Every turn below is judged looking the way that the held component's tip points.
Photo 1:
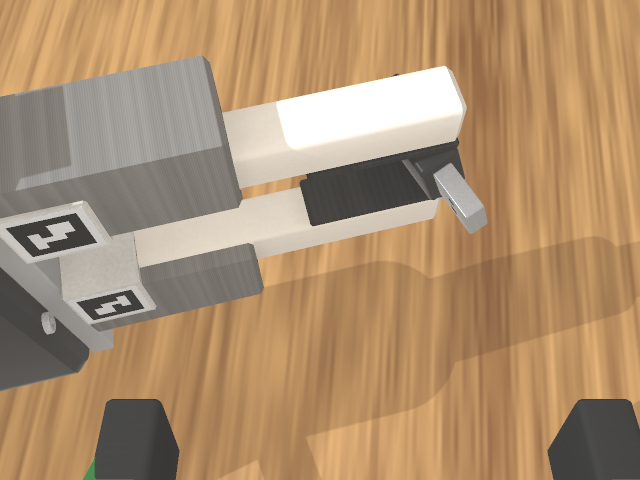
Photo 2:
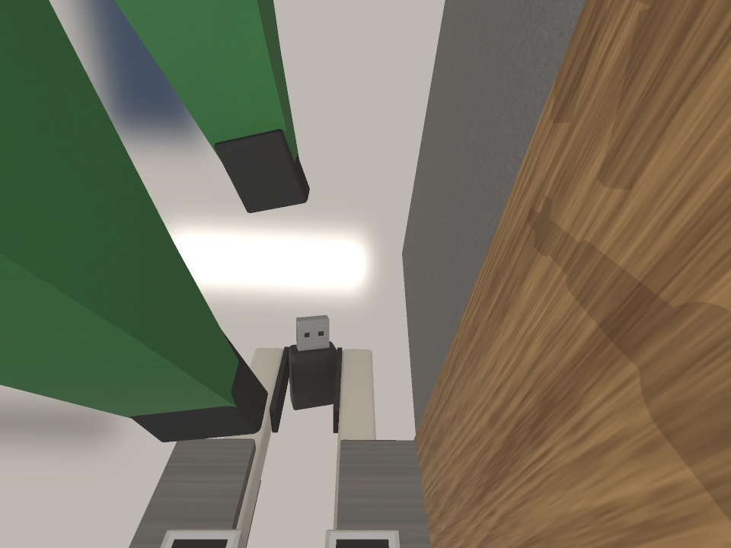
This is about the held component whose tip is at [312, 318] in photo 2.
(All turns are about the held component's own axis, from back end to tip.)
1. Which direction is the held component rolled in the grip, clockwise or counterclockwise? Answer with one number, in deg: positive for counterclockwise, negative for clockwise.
-17.5
